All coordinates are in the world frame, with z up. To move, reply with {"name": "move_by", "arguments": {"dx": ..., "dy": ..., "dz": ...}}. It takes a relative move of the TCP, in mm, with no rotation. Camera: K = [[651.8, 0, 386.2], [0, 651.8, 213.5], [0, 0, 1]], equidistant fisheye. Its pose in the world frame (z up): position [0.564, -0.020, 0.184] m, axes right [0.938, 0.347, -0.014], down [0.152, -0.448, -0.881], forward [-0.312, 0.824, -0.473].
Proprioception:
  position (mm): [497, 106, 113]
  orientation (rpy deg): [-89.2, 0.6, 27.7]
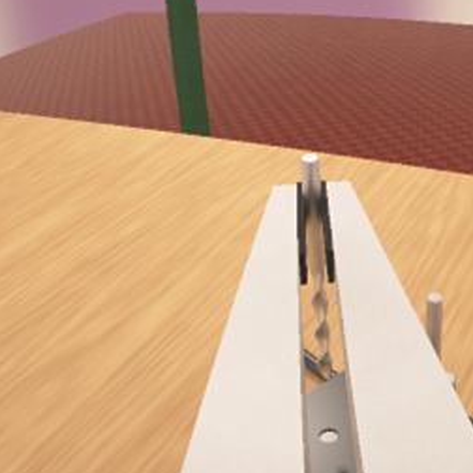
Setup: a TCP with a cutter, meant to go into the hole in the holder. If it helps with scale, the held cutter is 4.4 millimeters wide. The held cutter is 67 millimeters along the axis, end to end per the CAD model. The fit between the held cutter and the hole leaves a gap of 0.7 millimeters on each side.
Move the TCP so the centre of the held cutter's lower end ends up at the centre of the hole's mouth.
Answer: {"name": "move_by", "arguments": {"dx": 1, "dy": -4, "dz": -21}}
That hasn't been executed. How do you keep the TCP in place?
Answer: {"name": "move_by", "arguments": {"dx": 0, "dy": 0, "dz": 0}}
